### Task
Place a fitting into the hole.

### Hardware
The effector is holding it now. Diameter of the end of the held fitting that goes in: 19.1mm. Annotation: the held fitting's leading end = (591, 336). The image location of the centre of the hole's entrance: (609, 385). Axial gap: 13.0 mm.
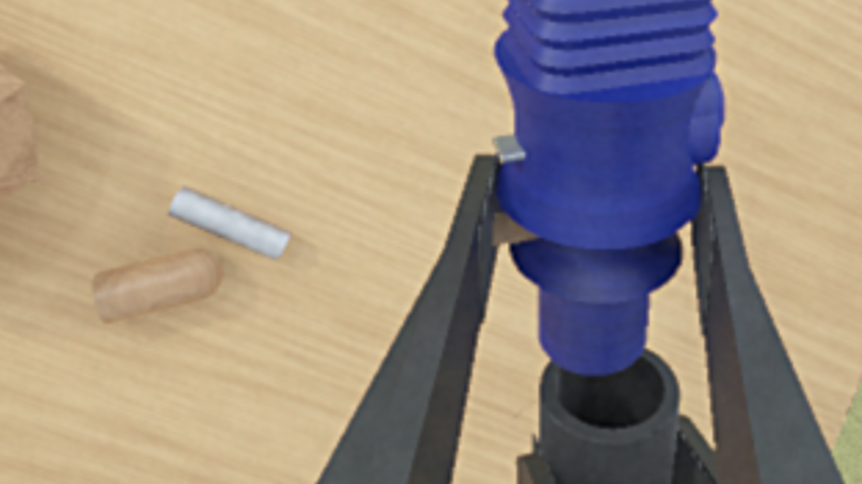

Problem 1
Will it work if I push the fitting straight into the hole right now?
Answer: Not yet. Shift the fitting 3.6 mm right and 1.7 mm farther from the camera. Then guide it straight in.
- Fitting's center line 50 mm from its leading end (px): (603, 77)
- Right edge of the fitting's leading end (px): (644, 339)
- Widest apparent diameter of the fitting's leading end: 105 px
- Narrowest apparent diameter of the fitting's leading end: 73 px
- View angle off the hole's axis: 45 degrees
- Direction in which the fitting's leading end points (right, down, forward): [-0.02, 0.88, 0.47]
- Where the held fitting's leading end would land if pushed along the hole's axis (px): (589, 391)
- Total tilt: 0 degrees
